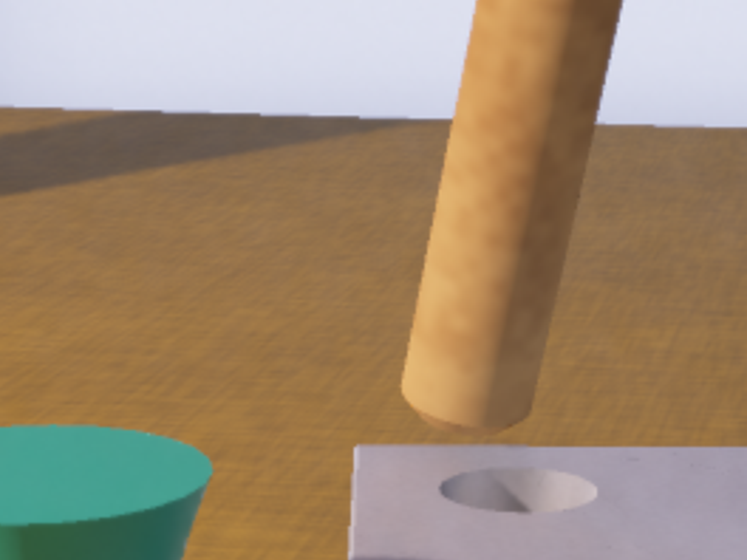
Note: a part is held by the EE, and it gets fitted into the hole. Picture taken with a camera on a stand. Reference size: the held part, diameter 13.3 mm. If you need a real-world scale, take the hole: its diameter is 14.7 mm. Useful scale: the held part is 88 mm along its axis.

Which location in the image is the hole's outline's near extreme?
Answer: [518, 512]
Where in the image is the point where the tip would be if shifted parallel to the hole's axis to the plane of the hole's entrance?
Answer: [462, 433]
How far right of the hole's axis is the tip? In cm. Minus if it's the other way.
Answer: -0.6
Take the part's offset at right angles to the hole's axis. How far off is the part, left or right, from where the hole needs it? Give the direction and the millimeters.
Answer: 6 mm left
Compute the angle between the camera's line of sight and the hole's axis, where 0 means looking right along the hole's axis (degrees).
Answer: 73°
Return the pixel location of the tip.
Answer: [462, 415]
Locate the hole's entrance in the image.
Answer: [518, 489]
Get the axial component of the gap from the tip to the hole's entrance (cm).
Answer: 0.2 cm
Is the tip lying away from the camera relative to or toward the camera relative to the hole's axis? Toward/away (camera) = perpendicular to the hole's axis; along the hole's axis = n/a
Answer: Away
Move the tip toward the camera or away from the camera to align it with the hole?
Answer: Toward
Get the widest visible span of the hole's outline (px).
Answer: 158 px
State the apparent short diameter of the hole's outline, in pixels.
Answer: 45 px
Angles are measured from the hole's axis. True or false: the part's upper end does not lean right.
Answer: false
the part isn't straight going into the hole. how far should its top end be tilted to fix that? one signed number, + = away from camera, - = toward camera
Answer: +10°
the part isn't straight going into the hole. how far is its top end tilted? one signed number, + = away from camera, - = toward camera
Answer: -10°
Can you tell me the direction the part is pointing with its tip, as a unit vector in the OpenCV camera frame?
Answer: [-0.14, 0.85, 0.51]
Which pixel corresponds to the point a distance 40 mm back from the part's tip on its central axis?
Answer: [544, 26]
